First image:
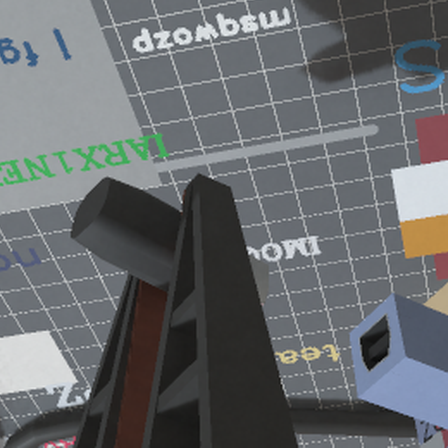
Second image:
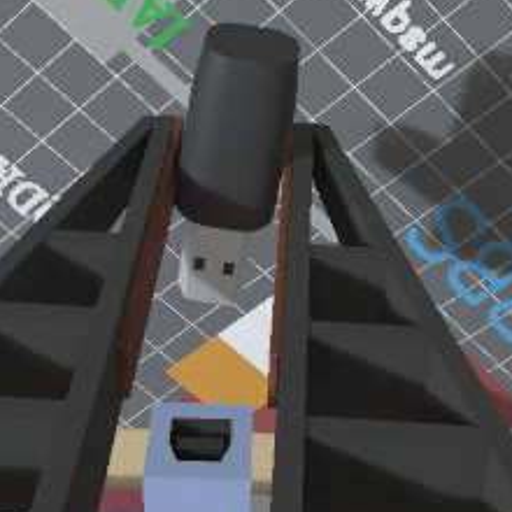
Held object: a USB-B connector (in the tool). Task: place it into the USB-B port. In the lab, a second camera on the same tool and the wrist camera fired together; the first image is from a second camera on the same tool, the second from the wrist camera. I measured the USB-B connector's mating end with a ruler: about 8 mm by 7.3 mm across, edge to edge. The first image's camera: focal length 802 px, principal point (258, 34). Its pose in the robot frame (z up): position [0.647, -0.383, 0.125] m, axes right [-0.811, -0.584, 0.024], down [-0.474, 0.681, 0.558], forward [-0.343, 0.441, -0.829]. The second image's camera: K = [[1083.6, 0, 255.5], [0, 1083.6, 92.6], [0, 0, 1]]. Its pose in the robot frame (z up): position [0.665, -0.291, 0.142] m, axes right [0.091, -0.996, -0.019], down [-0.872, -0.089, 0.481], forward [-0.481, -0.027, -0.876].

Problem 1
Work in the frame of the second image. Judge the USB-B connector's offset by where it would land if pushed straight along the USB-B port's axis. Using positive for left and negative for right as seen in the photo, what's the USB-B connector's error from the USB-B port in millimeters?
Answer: -1.3 mm
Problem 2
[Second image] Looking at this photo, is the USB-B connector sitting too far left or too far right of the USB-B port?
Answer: It's sitting too far right.
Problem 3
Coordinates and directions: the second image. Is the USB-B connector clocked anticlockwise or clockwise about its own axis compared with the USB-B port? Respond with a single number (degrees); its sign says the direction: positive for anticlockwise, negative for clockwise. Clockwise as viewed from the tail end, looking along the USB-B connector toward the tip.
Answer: -3
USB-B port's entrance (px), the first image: (375, 344)
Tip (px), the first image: (255, 294)
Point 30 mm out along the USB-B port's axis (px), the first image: (235, 291)
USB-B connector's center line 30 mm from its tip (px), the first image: (109, 217)
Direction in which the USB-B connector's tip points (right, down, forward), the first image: [0.77, 0.52, 0.36]
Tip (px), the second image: (210, 284)
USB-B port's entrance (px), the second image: (200, 439)
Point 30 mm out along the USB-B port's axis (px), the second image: (199, 262)
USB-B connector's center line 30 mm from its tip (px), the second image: (247, 72)
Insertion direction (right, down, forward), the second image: [-0.02, 0.88, 0.48]
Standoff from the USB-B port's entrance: 26.9 mm
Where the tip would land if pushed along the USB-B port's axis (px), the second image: (209, 441)
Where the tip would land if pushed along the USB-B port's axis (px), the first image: (380, 342)
